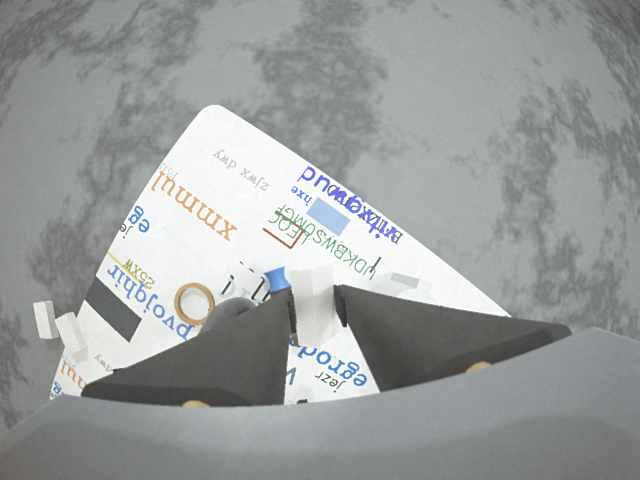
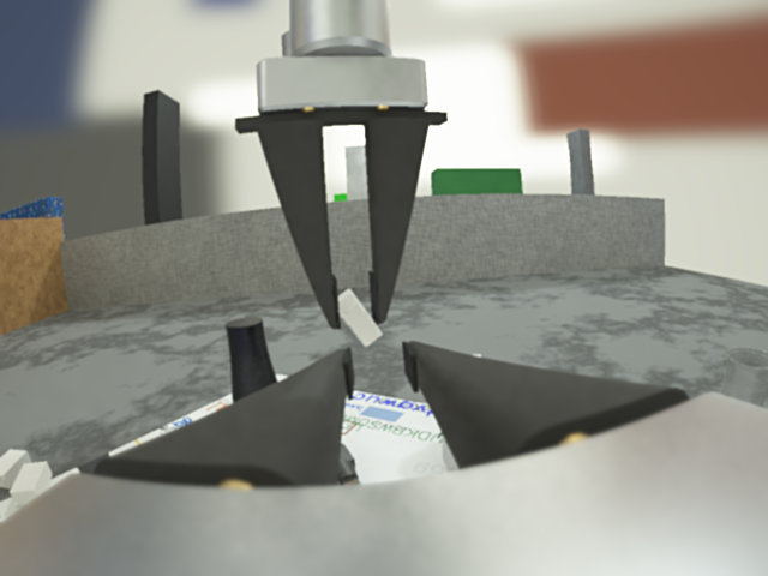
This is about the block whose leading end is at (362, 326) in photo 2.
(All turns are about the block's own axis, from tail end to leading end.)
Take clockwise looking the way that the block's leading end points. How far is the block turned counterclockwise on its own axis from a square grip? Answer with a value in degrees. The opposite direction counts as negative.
-31.5
